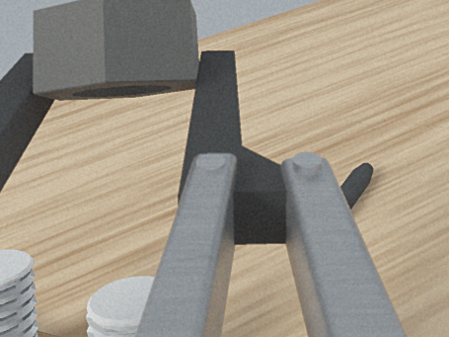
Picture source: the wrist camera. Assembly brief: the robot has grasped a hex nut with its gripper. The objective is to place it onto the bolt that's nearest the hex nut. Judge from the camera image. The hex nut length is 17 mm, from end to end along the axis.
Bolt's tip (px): (132, 296)
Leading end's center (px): (122, 91)
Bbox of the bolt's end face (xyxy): [89, 276, 174, 319]
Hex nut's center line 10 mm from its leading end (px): (121, 44)
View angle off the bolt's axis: 62.9°
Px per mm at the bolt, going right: 4.8
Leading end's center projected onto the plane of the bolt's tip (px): (133, 296)
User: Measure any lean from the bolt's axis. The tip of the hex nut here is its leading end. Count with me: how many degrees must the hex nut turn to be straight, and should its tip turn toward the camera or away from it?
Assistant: 17.2 degrees, away from the camera.
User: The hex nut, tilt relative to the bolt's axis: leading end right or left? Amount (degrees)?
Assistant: 1.0° left
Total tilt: 17.2°
